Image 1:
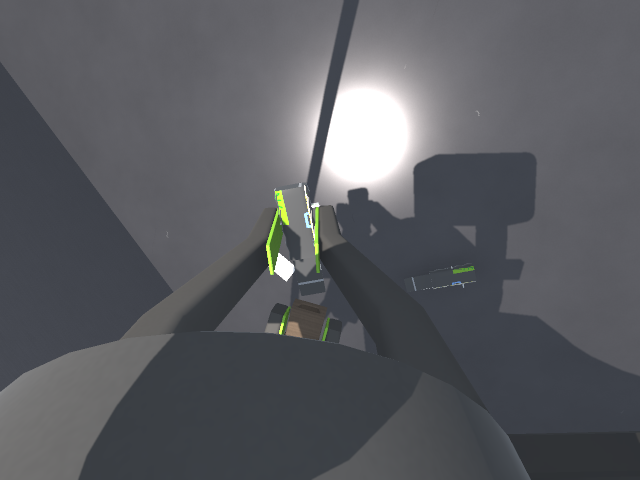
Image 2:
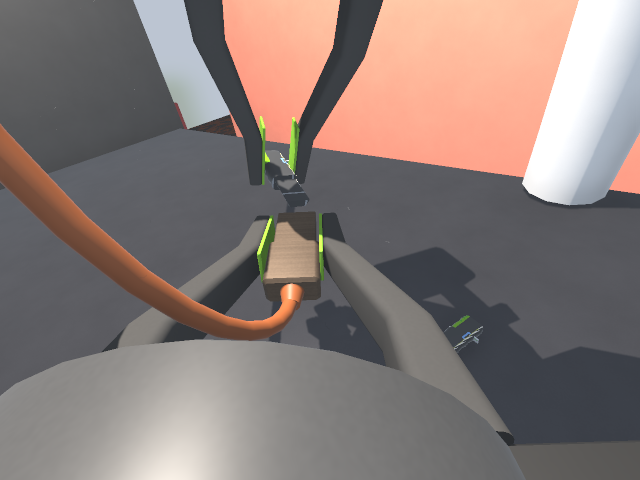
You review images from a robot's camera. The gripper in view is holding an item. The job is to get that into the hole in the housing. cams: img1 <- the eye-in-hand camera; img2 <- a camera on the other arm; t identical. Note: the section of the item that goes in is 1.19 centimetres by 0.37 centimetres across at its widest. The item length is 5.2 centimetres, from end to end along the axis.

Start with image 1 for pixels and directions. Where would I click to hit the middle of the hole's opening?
(309, 307)
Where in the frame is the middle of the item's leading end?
(313, 292)
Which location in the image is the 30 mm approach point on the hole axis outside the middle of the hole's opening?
(323, 254)
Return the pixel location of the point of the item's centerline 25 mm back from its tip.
(303, 245)
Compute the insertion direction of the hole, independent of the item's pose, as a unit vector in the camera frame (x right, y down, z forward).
[-0.22, 0.90, 0.37]
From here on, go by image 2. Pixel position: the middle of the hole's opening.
(297, 220)
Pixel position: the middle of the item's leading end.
(298, 203)
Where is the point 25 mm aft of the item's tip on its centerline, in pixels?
(282, 178)
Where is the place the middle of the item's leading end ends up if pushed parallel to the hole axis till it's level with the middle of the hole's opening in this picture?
(297, 216)
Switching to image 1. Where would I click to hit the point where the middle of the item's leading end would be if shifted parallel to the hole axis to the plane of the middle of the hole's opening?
(309, 310)
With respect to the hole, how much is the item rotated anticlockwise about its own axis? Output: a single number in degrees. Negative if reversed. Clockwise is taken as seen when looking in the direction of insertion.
12
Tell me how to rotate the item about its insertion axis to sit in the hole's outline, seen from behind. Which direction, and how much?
Clockwise, 12 degrees
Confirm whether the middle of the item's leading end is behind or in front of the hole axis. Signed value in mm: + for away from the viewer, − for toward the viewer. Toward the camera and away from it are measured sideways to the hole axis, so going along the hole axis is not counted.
-2
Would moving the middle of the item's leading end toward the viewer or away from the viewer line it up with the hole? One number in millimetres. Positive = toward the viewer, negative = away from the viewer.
-2
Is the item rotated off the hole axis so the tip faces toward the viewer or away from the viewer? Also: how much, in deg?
Away, 4 degrees
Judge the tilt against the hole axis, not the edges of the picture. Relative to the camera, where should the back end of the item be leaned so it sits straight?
Away from the camera
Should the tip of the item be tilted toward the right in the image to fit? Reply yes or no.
no
